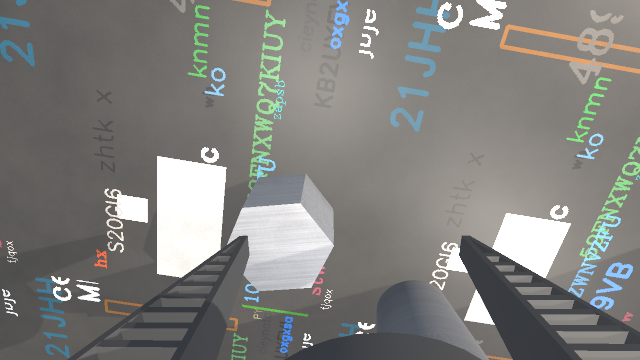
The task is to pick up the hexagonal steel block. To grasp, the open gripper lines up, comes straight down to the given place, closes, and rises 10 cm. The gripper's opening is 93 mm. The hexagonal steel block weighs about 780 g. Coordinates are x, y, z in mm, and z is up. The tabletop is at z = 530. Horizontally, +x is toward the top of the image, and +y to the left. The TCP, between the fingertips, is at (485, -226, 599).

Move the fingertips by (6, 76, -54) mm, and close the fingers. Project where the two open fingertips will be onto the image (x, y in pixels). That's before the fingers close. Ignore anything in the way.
(138, 186) and (296, 185)

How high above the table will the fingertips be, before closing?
15 mm

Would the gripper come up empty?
Yes.
